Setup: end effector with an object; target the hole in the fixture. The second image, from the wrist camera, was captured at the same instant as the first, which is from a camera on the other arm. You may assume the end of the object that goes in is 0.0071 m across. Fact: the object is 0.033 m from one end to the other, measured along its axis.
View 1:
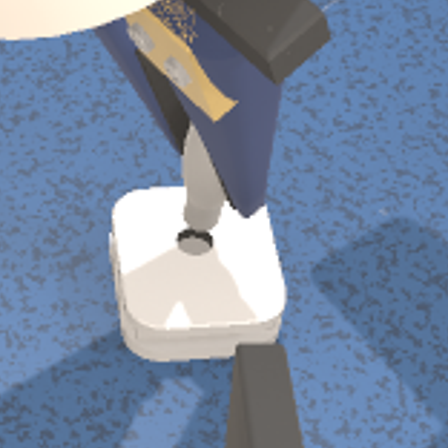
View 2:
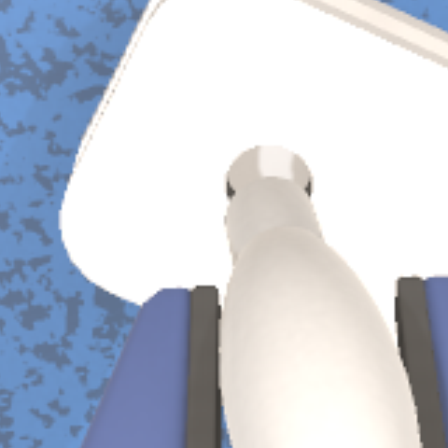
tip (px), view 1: (201, 216)
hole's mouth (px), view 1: (194, 241)
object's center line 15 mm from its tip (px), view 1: (212, 168)
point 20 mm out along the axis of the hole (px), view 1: (205, 165)
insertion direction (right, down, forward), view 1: [0.02, 0.52, 0.85]
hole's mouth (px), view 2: (268, 184)
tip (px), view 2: (268, 214)
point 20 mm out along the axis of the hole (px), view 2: (268, 326)
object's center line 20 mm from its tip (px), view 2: (313, 385)
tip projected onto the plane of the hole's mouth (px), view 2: (268, 176)
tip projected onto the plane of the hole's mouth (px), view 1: (197, 239)

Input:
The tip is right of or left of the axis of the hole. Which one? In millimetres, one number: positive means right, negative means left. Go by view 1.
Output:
1

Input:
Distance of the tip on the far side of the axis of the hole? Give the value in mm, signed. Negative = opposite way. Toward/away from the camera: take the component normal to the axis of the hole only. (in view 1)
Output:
0

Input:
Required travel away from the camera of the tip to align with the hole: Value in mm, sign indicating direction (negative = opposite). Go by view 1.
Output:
0

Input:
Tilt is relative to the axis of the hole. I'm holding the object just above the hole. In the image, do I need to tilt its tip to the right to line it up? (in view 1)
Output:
Yes

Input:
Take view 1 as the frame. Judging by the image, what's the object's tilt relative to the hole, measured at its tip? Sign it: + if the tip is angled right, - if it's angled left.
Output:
-3°

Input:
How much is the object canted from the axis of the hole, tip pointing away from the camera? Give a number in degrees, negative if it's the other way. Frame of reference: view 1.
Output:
8

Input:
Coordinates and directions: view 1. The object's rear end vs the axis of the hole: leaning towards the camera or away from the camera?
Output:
towards

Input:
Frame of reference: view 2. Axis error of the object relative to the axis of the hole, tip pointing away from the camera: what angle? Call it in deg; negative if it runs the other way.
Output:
-3

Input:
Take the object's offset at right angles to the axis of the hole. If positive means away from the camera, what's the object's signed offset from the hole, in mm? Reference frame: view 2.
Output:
-1 mm
